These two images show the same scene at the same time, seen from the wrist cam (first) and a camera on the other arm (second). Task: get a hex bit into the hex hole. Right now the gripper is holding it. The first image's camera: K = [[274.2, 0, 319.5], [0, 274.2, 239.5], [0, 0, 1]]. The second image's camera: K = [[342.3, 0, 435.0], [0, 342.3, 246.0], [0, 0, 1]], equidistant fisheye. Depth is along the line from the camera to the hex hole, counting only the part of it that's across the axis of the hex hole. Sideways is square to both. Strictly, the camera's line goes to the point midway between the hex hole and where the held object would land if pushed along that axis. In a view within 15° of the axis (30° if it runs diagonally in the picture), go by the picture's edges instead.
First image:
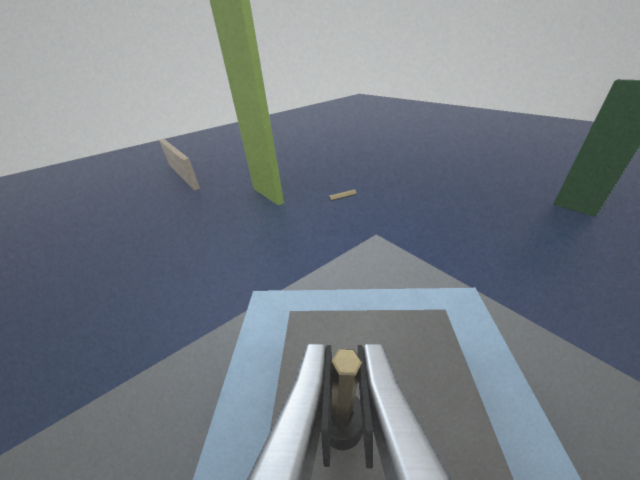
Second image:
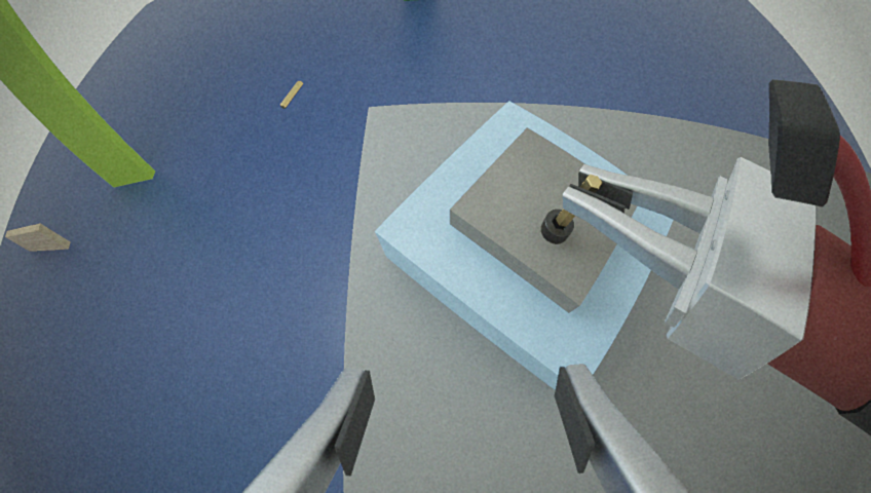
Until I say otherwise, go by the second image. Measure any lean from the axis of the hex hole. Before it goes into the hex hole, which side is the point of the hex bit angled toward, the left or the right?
It's angled toward the left.
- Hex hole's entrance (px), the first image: (341, 412)
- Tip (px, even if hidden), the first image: (340, 411)
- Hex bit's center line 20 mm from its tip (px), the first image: (343, 393)
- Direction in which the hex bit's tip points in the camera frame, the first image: [0.01, 0.75, 0.66]
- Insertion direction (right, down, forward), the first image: [0.07, 0.80, 0.60]
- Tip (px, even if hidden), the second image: (562, 220)
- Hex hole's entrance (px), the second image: (560, 222)
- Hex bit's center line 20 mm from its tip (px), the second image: (574, 205)
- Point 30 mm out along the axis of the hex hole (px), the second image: (574, 199)
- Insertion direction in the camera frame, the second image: [0.04, 0.39, 0.92]
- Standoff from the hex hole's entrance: 3 mm
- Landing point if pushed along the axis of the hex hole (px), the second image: (560, 222)
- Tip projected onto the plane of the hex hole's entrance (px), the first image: (341, 414)
